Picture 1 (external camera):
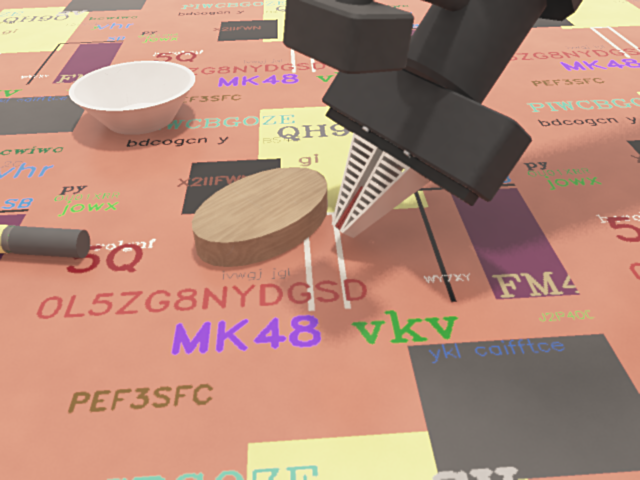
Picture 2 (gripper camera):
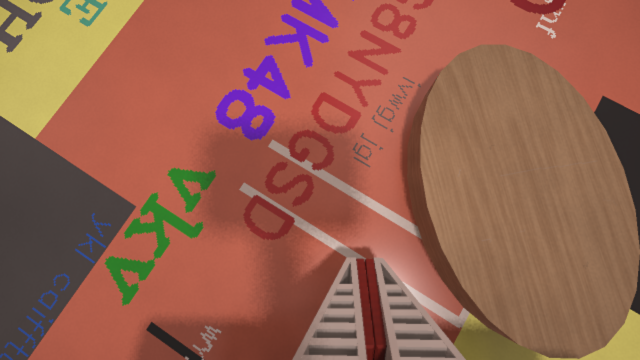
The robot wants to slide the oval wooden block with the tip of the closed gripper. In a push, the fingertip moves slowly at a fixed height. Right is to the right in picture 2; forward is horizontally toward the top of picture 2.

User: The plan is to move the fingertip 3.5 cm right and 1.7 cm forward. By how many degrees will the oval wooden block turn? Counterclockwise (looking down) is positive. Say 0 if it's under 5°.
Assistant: 0

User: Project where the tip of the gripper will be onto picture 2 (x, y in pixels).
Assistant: (478, 211)

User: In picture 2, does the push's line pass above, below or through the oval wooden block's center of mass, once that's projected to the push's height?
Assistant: Through it
